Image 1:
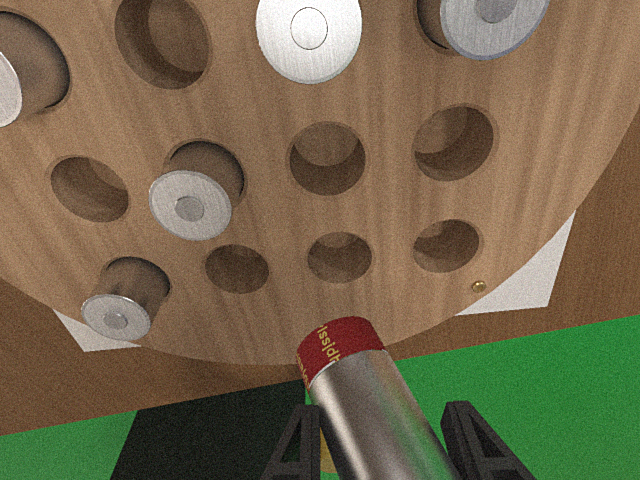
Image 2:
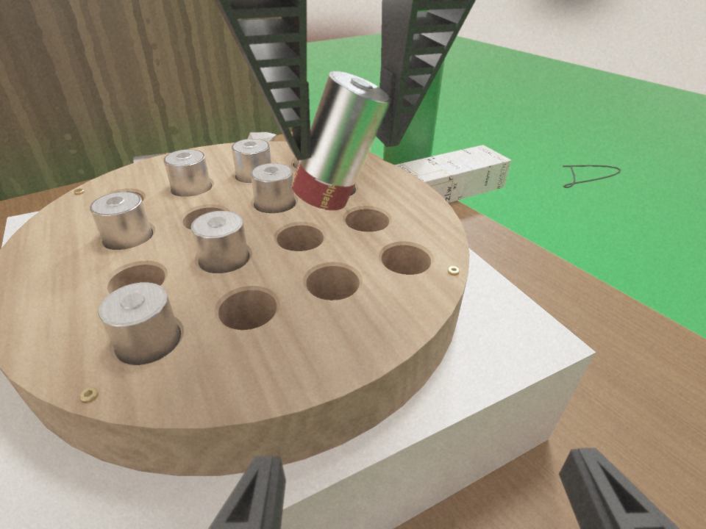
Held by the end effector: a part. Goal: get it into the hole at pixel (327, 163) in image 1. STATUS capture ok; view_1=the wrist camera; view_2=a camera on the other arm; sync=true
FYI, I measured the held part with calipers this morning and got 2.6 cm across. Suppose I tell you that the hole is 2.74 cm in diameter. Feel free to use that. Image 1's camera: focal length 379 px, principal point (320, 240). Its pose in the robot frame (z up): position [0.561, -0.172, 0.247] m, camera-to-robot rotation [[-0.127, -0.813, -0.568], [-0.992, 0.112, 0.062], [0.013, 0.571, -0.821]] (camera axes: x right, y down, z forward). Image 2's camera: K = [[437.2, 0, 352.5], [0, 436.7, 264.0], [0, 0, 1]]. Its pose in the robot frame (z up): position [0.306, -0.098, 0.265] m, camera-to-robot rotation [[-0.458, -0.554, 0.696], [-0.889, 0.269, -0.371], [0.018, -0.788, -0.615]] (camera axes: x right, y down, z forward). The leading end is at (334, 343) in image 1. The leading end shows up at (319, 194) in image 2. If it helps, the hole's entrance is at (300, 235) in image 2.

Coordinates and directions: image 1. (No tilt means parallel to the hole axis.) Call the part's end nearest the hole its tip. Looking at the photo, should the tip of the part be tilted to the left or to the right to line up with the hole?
To the right.
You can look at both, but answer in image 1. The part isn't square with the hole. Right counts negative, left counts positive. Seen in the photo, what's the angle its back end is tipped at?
-19.4°
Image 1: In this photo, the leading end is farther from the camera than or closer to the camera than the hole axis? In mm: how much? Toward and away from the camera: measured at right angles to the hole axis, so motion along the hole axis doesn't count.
Farther, 39.2 mm
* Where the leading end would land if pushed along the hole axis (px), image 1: (329, 252)
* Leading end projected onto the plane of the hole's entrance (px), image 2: (321, 276)
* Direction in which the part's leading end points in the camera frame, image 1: [-0.35, -0.61, 0.71]
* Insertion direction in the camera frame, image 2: [-0.02, 0.79, 0.62]
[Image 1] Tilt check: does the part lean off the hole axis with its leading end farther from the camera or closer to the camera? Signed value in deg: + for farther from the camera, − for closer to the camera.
-7.1
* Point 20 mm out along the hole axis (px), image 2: (298, 205)
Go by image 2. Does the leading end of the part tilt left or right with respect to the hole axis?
Left
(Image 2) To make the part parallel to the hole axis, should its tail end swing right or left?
Left
